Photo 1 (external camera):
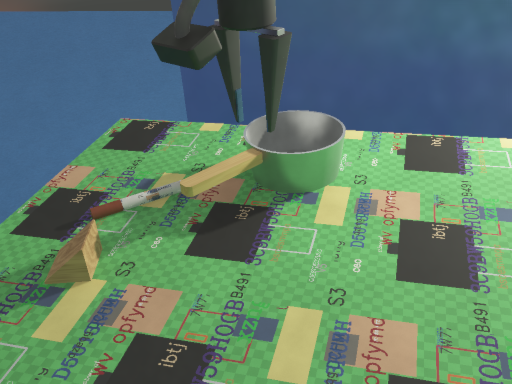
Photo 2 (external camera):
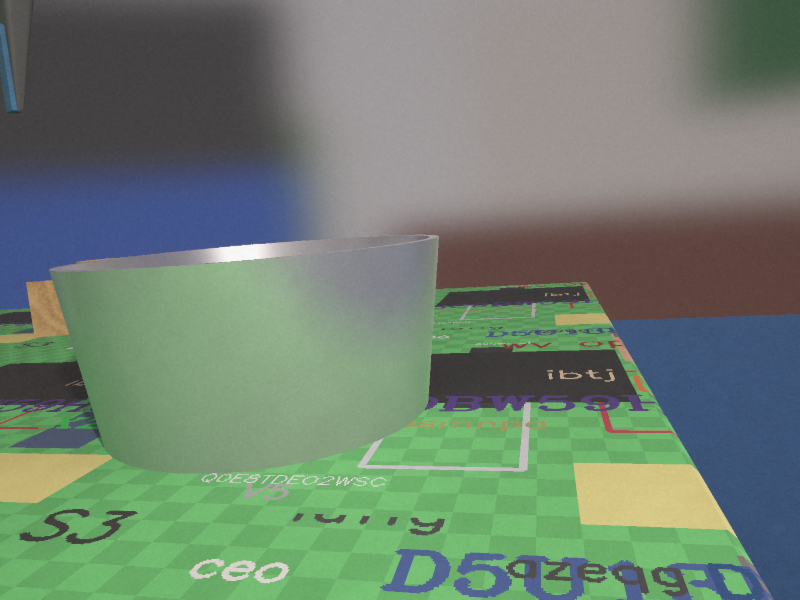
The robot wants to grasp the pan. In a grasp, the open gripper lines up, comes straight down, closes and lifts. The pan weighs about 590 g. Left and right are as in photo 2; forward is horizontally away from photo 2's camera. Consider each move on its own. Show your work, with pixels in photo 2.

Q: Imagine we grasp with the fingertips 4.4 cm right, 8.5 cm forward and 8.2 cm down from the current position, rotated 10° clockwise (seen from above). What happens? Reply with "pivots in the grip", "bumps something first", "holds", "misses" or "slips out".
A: Open fingertips: (118, 271) and (188, 263)
Their height above the table: 5.3 cm
Way in: a finger hits the pan at (118, 260).
Answer: bumps something first

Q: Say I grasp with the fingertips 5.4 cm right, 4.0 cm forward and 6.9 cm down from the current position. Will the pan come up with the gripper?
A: Open fingertips: (98, 253) and (173, 246)
Their height above the table: 6.5 cm
Way in: clear.
Between the pads: nothing. They close 0.6 cm short of it.
Answer: No
